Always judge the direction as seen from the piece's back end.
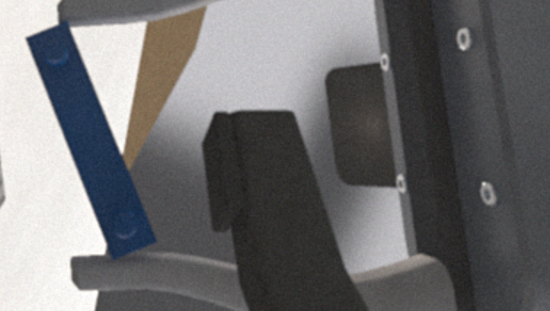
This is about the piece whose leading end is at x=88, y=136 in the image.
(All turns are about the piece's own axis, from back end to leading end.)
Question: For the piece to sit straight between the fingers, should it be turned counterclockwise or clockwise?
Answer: Counterclockwise
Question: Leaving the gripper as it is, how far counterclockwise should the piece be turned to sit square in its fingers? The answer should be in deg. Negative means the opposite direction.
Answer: 19
